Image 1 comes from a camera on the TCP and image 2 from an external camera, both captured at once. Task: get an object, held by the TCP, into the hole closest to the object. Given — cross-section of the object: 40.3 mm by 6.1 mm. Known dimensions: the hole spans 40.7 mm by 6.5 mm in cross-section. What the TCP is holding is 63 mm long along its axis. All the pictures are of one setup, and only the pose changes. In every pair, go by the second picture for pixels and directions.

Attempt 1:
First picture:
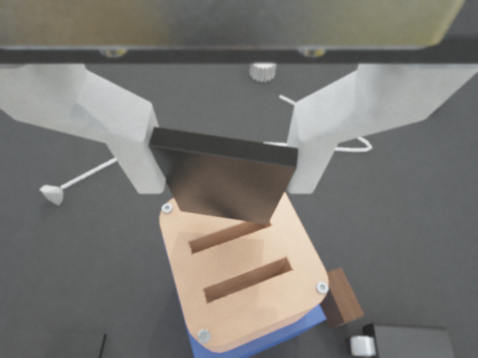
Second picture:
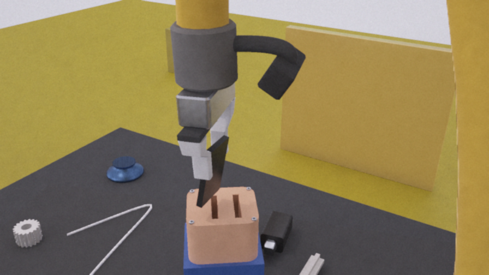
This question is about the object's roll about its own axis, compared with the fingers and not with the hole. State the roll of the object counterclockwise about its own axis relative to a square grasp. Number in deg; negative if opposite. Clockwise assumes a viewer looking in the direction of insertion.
-8

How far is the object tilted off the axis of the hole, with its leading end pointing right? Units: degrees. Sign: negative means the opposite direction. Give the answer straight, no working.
-10

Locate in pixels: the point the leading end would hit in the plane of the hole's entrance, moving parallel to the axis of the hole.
(208, 207)

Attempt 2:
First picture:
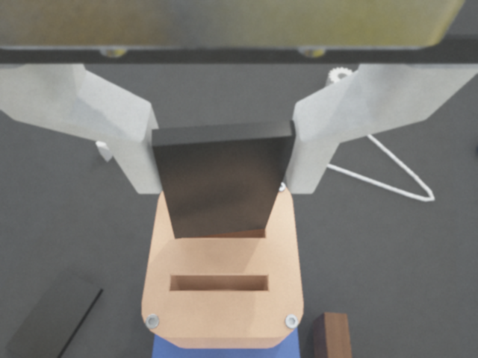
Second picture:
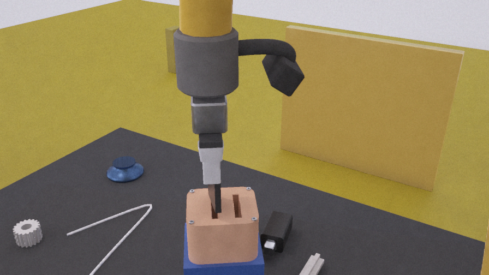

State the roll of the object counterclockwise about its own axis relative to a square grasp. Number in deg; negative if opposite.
9

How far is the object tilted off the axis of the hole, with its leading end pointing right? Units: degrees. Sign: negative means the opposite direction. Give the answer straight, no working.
0

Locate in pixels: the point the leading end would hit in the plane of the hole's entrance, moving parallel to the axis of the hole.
(214, 206)

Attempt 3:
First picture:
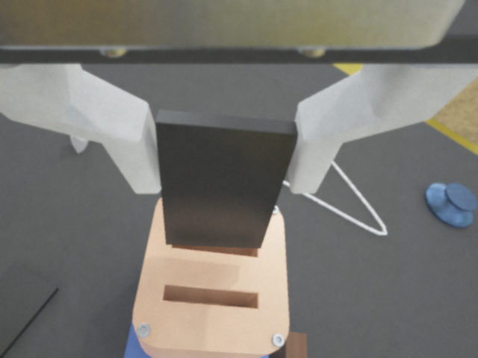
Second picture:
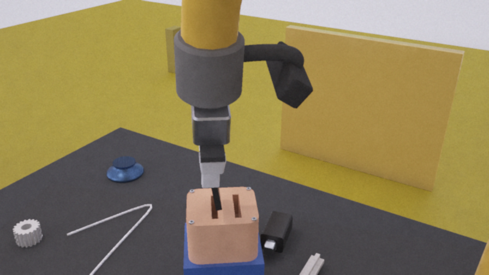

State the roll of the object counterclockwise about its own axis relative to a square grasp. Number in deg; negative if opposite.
2

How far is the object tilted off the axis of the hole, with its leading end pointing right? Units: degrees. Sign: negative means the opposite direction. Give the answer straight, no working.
8

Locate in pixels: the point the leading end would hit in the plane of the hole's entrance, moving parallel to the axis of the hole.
(217, 207)
